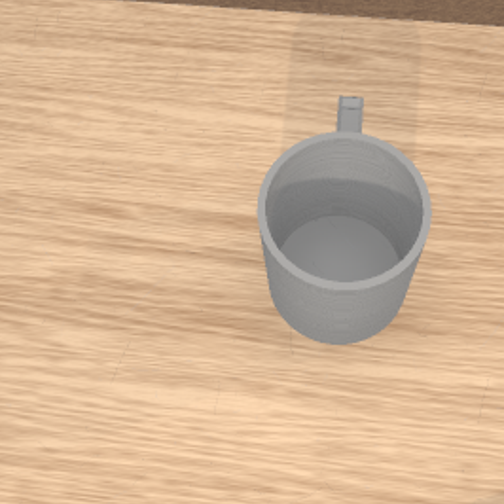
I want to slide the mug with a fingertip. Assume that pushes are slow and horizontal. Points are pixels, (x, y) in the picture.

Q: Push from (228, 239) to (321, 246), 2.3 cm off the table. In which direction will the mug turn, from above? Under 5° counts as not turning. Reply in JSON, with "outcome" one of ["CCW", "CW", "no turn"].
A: {"outcome": "no turn"}
